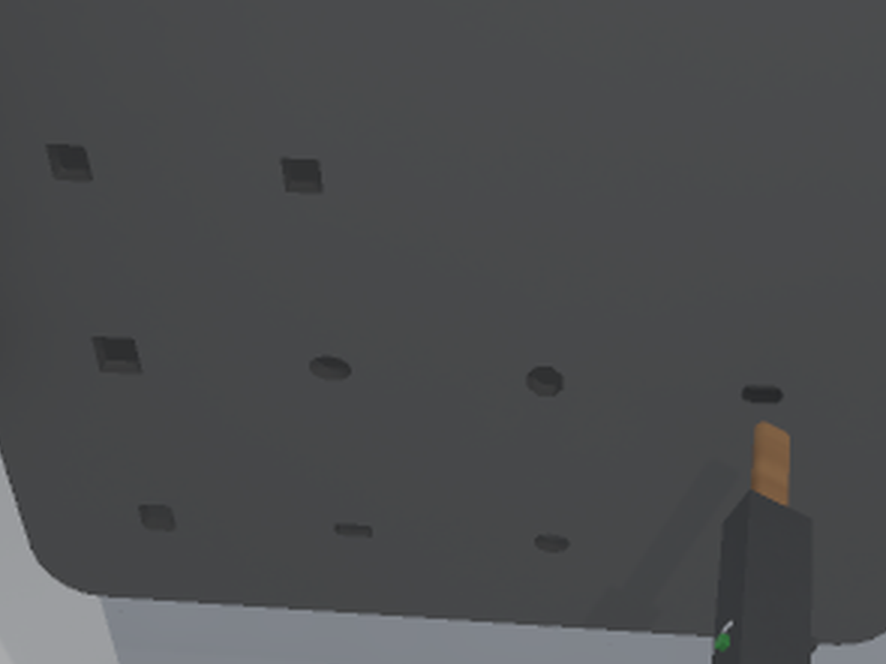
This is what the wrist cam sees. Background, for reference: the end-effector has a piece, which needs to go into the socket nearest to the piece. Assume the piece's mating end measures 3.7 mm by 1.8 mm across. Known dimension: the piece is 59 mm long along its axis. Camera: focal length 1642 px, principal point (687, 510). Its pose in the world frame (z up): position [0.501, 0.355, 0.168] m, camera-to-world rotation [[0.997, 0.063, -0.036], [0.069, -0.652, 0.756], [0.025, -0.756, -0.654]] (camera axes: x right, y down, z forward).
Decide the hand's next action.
Turn the piece 28.7° counterclockwise, as seen from its rear end. Move the piece 1.1 mm left. Then push it straight in.

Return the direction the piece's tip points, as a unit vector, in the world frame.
[0.00, 1.00, 0.00]

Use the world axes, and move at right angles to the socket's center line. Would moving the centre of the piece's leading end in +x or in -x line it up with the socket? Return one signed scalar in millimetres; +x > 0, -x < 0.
-1.1

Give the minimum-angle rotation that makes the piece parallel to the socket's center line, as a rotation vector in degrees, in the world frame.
[0, 0, 0]

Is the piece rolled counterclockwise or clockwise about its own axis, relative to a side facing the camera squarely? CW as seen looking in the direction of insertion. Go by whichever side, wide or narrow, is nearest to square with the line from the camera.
clockwise
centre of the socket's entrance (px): (762, 395)
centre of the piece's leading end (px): (772, 433)
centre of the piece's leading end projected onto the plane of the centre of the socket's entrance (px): (774, 394)
